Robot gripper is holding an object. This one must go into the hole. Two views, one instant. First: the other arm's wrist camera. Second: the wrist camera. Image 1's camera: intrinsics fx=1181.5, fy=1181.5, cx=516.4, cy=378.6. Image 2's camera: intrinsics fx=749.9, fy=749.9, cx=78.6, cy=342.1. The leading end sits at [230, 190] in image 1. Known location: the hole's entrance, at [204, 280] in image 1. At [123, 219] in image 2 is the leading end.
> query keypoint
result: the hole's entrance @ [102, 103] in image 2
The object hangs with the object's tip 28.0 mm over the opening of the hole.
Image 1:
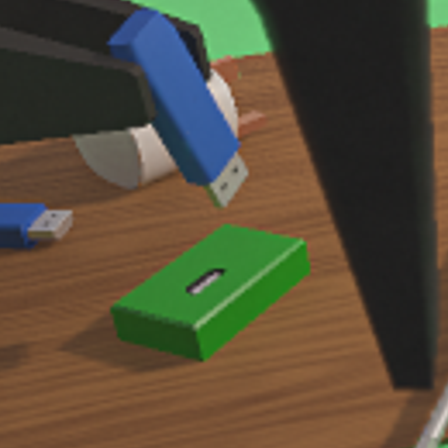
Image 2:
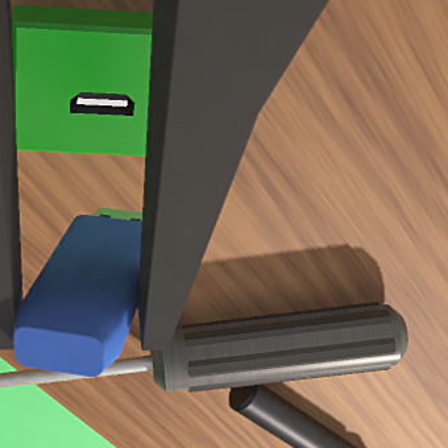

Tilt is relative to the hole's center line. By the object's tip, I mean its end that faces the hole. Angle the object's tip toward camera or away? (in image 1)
toward
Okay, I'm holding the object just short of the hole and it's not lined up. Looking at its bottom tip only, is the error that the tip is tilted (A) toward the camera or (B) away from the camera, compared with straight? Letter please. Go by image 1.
B
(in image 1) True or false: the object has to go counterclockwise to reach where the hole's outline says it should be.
False.
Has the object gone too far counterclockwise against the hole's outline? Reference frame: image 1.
Yes
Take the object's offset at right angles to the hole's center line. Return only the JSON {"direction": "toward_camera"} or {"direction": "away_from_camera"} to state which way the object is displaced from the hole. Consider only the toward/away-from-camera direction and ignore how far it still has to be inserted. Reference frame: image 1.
{"direction": "toward_camera"}
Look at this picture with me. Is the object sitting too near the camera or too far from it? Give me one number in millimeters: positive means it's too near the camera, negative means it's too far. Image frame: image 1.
+6 mm
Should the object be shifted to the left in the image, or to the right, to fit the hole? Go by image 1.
It should be shifted to the left.
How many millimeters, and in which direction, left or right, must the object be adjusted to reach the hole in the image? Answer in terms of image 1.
12 mm, left
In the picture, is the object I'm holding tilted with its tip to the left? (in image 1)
No
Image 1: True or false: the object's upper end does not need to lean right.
false
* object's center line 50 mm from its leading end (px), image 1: [133, 28]
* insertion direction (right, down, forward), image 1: [0.04, 0.81, 0.58]
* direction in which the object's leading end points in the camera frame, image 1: [0.28, 0.65, 0.71]
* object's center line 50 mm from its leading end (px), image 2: [59, 350]
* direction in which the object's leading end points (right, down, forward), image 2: [0.25, -0.53, 0.81]
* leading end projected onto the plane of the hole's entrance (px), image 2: [114, 154]
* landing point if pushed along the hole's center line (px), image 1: [248, 282]
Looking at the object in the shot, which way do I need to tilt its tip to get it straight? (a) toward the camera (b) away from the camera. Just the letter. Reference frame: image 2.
a
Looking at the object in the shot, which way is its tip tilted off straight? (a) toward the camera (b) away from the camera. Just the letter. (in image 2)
b
